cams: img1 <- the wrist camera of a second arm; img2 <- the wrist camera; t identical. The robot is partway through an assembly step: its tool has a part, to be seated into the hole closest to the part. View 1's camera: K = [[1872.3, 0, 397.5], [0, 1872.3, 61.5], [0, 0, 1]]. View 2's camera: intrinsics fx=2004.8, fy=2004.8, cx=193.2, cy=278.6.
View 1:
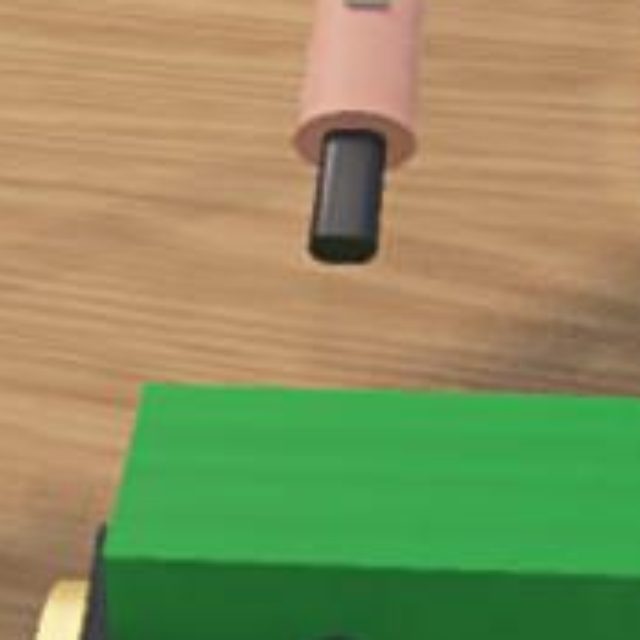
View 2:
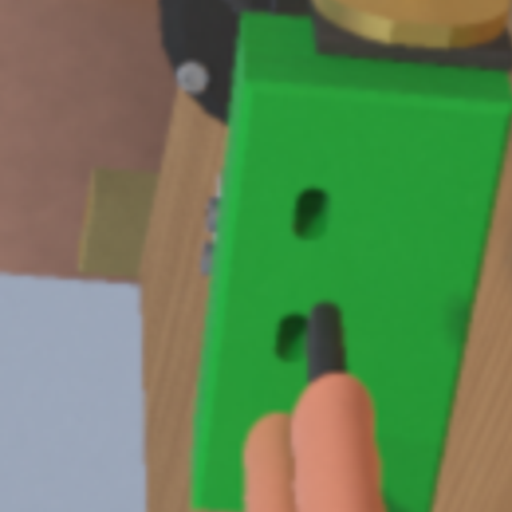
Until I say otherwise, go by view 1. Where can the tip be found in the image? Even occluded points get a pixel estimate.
(342, 250)
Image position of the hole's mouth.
(355, 471)
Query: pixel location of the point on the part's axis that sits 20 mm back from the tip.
(357, 119)
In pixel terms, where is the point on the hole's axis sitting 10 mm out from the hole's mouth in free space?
(364, 379)
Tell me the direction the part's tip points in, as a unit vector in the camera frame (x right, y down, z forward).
[-0.05, 0.53, -0.85]
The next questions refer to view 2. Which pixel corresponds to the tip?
(323, 326)
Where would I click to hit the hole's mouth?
(311, 214)
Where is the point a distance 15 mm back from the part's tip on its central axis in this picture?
(331, 419)
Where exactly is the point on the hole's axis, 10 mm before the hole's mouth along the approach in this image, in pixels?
(315, 264)
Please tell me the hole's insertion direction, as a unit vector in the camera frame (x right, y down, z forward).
[0.01, -0.54, 0.84]
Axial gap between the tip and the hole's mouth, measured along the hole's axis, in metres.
0.026 m
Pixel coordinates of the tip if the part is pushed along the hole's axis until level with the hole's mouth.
(312, 191)
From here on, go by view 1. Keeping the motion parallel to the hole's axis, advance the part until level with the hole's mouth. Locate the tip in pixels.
(316, 467)
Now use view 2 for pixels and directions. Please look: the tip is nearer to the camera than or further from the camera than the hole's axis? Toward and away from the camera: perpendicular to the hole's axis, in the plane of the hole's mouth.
Nearer
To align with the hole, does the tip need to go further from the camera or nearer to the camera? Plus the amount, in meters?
Further, 0.003 m
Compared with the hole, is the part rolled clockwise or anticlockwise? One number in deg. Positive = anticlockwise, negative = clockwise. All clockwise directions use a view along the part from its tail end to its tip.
0
